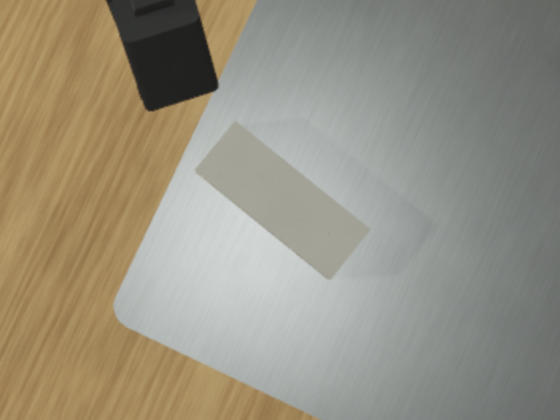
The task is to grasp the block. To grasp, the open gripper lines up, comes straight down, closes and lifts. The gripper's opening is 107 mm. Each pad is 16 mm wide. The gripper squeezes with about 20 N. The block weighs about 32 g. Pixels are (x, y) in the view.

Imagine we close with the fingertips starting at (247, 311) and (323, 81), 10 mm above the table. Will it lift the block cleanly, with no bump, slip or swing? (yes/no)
yes
